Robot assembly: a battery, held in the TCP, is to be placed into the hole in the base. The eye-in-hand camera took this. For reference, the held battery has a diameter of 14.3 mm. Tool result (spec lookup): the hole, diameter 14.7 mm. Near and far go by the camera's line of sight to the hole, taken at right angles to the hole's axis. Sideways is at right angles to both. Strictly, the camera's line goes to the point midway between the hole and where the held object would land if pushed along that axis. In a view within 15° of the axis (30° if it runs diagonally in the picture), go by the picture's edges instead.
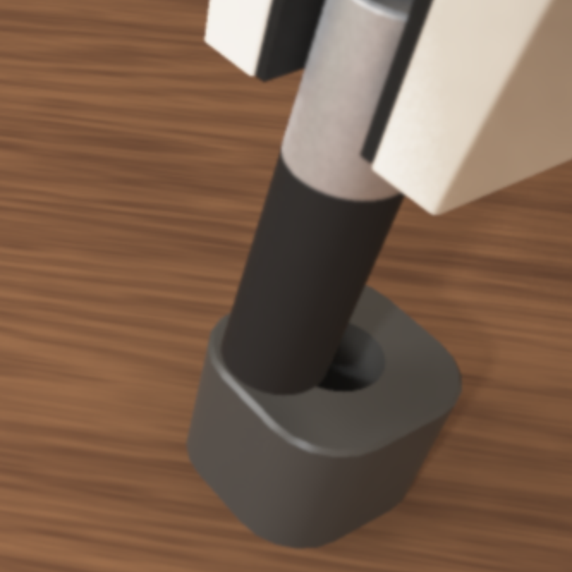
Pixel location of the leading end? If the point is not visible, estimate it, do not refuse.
(273, 357)
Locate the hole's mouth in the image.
(333, 354)
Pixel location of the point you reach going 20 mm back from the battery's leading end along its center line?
(317, 238)
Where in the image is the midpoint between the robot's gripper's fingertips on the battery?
(379, 94)
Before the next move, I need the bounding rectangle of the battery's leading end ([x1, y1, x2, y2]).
[220, 319, 326, 397]
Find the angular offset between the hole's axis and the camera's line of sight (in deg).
47
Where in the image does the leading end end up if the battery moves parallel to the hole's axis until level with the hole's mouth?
(261, 397)
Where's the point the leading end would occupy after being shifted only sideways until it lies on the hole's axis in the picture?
(348, 313)
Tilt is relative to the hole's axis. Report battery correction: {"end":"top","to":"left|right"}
{"end":"top","to":"left"}
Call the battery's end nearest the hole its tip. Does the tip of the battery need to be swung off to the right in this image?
Yes.
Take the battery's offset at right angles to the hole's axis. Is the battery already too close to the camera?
Yes
